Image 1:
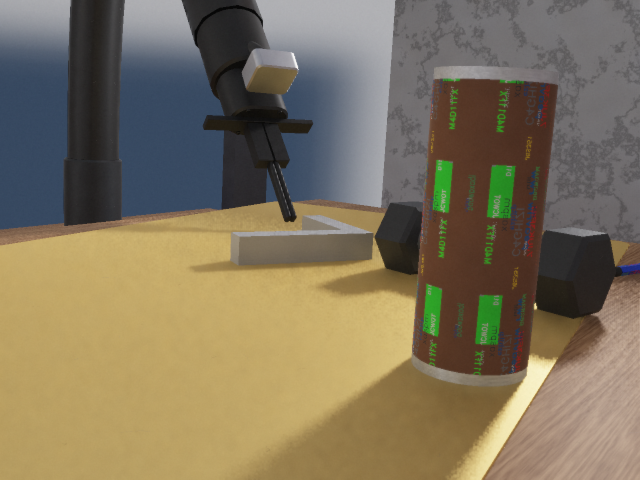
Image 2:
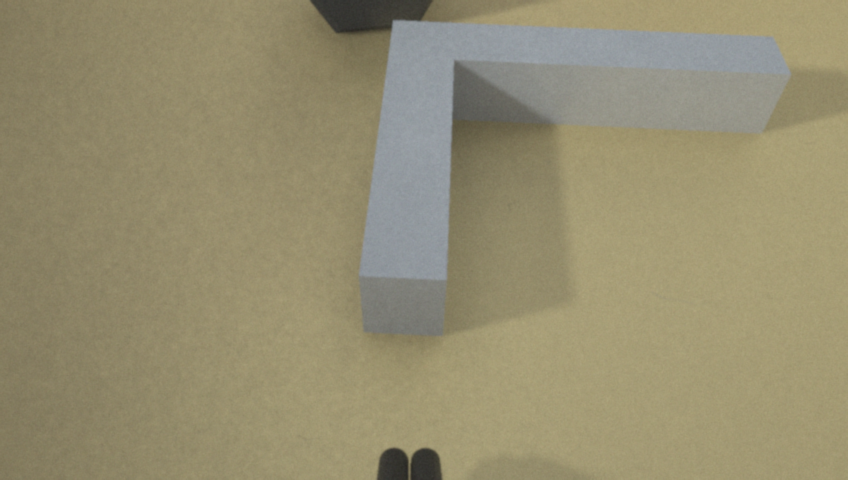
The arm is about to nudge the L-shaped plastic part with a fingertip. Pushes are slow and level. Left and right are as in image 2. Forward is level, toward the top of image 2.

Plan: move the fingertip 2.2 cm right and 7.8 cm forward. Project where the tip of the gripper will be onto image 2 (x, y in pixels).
(499, 173)

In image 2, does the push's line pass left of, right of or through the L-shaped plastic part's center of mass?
Through it

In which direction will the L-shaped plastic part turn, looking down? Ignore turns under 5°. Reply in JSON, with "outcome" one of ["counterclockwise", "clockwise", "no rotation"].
{"outcome": "no rotation"}
